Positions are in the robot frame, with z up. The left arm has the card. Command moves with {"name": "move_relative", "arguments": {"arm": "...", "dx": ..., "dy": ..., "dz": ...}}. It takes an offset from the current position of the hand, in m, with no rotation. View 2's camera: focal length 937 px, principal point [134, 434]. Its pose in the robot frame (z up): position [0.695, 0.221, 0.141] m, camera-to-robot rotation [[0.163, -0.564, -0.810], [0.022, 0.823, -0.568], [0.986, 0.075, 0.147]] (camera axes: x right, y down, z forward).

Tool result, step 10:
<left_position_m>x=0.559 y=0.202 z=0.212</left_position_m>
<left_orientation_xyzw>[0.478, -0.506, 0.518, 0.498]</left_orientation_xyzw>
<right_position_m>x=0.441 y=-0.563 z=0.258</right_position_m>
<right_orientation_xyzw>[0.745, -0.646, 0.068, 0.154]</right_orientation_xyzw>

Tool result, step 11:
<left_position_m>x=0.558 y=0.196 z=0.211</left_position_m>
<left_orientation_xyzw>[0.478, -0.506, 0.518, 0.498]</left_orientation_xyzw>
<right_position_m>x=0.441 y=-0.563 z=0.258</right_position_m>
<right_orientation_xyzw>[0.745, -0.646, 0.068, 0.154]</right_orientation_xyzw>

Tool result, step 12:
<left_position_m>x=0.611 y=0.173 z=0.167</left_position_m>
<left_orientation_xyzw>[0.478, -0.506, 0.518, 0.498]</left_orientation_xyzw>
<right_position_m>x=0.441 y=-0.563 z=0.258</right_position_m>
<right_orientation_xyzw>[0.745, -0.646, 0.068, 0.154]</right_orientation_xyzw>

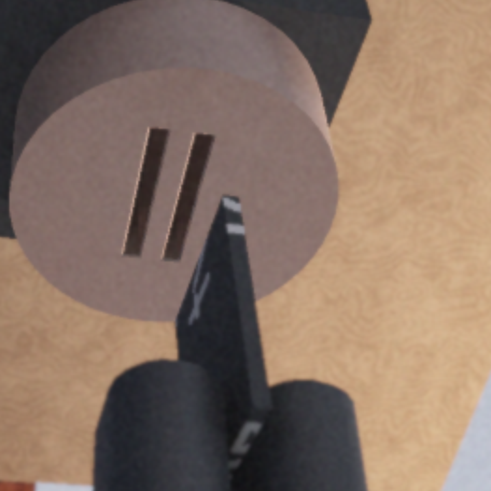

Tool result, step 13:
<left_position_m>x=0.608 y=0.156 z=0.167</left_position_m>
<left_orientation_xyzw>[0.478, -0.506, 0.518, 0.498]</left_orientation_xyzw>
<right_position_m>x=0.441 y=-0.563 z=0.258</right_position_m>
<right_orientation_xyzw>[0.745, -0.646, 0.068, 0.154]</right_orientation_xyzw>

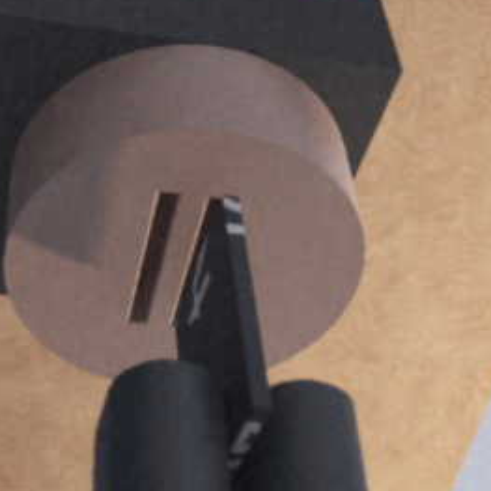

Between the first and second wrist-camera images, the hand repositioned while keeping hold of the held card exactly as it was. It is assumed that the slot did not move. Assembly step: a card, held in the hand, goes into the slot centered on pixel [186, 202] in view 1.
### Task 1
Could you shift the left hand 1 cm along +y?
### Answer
{"name": "move_relative", "arguments": {"arm": "left", "dx": 0.000, "dy": 0.010, "dz": 0.000}}
